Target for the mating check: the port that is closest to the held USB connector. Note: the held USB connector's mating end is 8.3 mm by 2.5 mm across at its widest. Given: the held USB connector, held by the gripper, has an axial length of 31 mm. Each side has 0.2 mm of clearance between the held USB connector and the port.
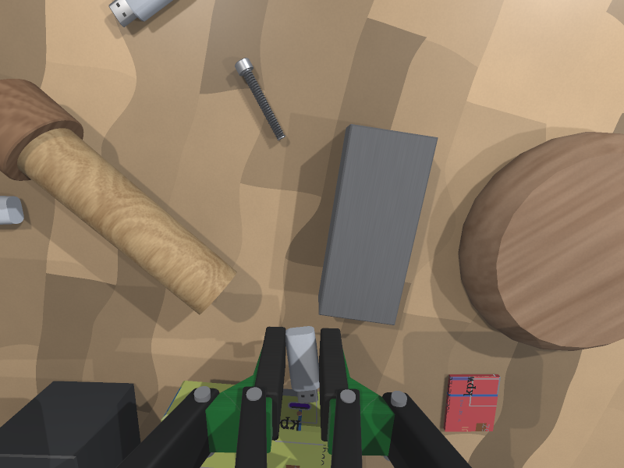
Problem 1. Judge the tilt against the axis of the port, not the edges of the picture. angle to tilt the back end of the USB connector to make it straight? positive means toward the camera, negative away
+4.3°
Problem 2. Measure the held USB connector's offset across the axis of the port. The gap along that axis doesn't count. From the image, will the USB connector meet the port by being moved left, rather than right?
Yes
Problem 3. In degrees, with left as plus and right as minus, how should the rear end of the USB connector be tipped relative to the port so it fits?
-11.6°
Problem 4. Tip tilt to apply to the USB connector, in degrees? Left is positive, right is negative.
+11.6°
